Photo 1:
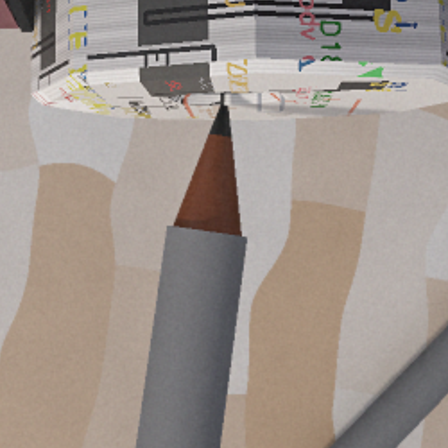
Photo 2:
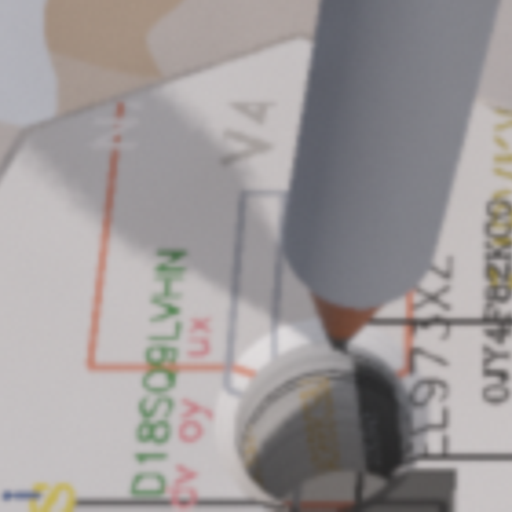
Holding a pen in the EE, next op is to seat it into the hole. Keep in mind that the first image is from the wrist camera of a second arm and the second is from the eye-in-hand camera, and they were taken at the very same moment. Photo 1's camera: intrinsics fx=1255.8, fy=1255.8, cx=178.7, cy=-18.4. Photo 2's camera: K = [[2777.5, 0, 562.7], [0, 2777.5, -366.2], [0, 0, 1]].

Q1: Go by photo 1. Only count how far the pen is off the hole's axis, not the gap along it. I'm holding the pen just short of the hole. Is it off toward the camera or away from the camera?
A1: It's off away from the camera.

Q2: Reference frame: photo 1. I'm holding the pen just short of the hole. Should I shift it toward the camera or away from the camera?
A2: I should shift it toward the camera.

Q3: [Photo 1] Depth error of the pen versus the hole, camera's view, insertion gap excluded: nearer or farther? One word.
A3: farther

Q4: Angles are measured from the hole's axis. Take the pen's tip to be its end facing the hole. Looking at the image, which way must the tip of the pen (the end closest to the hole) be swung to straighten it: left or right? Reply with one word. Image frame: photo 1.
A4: left

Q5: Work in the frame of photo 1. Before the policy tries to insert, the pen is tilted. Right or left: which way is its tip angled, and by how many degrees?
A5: Right, 9 degrees
